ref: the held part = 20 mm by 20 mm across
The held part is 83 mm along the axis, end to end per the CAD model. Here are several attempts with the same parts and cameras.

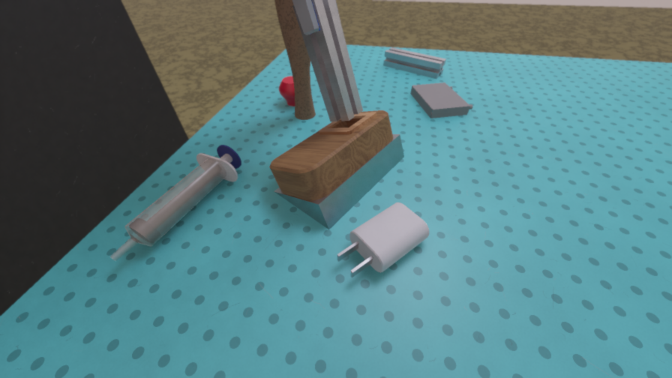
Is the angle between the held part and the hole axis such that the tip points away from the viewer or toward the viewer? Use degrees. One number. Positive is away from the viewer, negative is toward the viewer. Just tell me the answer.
0
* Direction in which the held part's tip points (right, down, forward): [0.30, 0.82, 0.48]

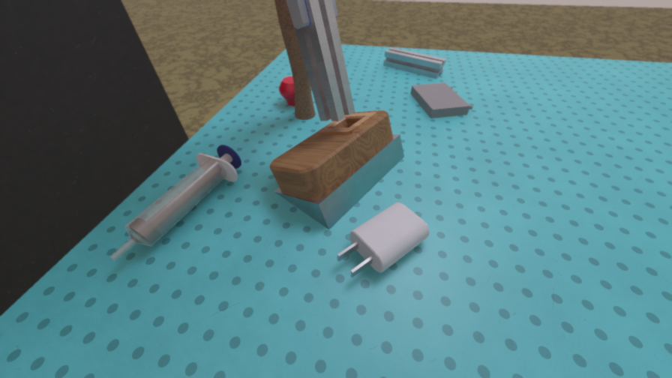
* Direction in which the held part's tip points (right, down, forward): [0.25, 0.84, 0.49]

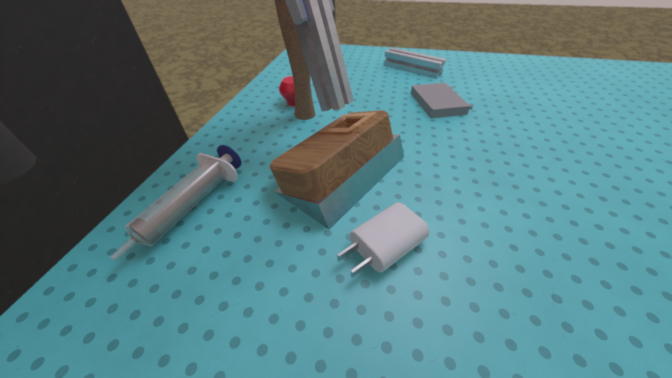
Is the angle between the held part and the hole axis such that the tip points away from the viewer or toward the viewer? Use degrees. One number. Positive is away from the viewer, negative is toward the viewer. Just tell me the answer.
0
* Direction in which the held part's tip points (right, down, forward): [0.29, 0.83, 0.48]

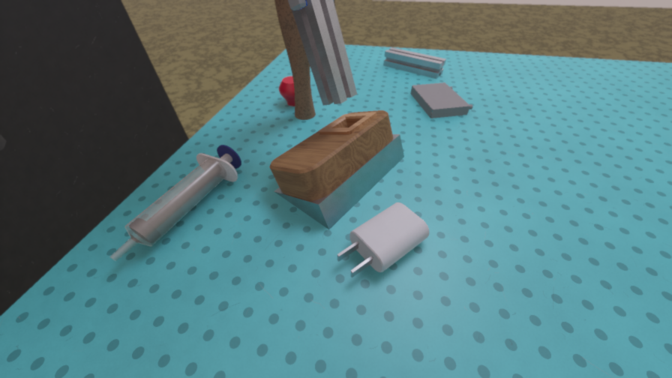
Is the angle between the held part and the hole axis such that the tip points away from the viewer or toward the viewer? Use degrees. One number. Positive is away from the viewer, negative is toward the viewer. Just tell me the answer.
0
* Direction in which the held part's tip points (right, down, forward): [0.30, 0.82, 0.48]

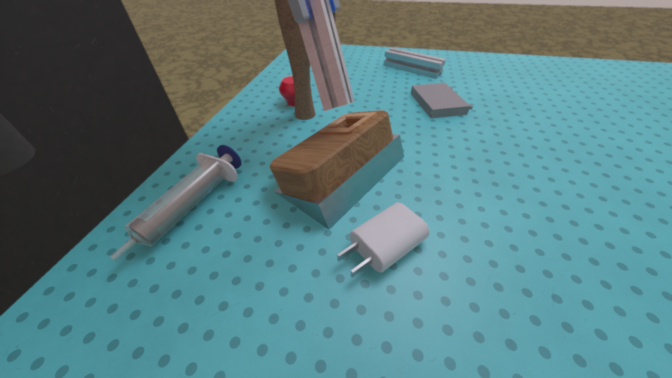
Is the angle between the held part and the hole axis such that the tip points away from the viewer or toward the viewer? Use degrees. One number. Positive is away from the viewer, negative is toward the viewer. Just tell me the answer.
-12
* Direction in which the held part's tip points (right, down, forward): [0.28, 0.91, 0.30]

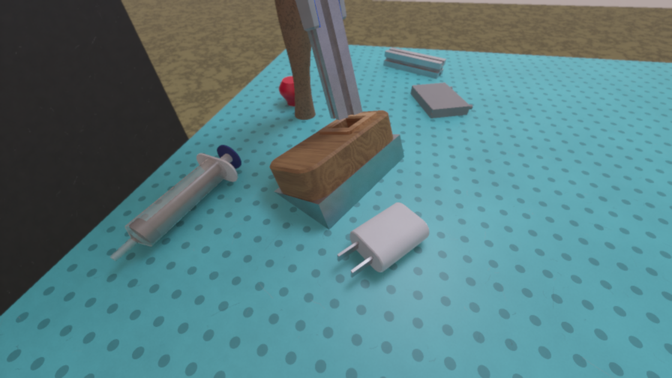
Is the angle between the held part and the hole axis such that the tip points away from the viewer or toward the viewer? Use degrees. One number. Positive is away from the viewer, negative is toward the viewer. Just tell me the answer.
-5
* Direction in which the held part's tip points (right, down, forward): [0.26, 0.88, 0.40]

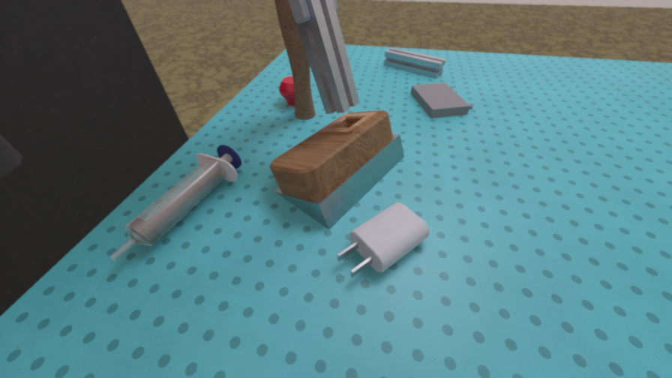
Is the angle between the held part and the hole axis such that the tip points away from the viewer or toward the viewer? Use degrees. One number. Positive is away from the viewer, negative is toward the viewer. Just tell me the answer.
0
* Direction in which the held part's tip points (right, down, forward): [0.30, 0.82, 0.48]

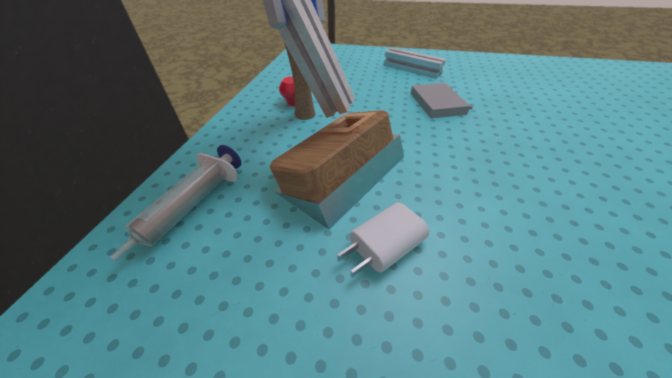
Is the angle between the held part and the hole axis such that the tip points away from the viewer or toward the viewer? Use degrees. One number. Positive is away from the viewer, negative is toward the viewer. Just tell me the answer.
9
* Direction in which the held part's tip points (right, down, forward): [0.45, 0.67, 0.59]
